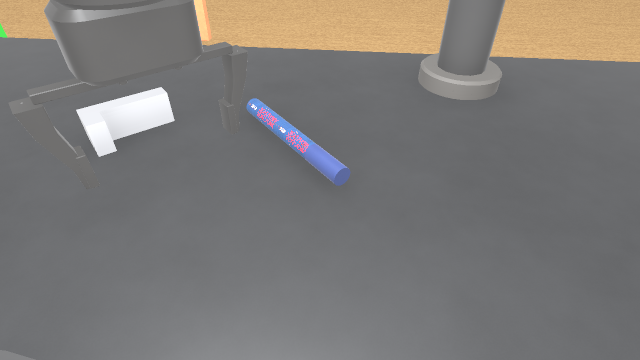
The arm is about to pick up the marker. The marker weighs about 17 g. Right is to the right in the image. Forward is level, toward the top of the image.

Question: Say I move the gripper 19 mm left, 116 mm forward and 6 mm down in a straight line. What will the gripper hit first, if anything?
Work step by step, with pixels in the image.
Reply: Path of the gripper's tip: (168, 153) to (186, 91)
Height above the table: 26 mm to 20 mm
After 97 mm, a finger hits the L-shaped solid steel piece at (123, 104).
Answer: The L-shaped solid steel piece
